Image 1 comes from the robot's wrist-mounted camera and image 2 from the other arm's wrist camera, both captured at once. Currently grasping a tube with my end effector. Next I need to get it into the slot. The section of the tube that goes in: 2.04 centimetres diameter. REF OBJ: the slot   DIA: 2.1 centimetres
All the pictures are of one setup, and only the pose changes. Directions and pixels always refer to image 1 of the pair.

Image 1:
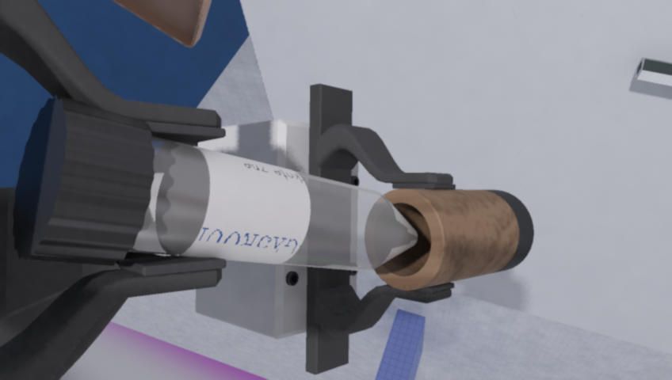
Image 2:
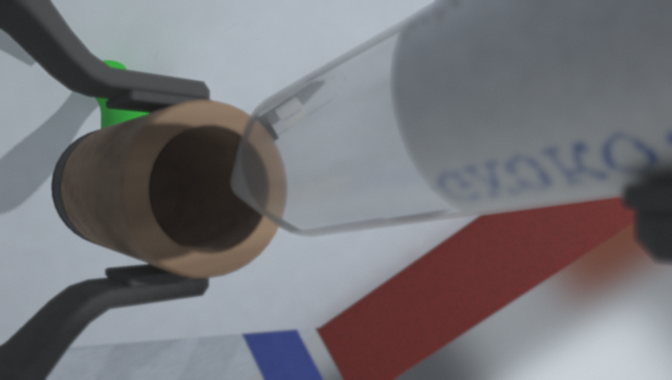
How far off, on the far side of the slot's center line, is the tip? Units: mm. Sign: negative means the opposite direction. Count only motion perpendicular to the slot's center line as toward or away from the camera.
-5
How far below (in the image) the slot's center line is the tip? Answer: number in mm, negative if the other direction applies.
0
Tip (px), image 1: (410, 237)

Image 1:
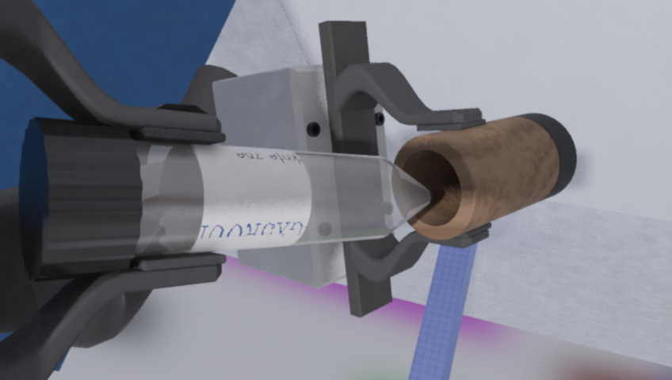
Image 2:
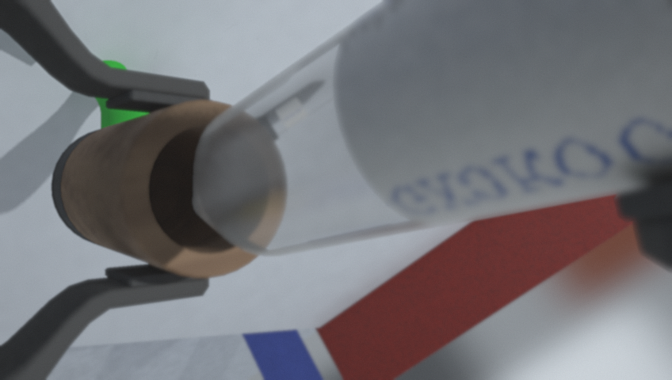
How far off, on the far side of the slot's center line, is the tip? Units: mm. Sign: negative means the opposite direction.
2
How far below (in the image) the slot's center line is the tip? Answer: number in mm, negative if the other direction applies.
2
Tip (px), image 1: (423, 196)
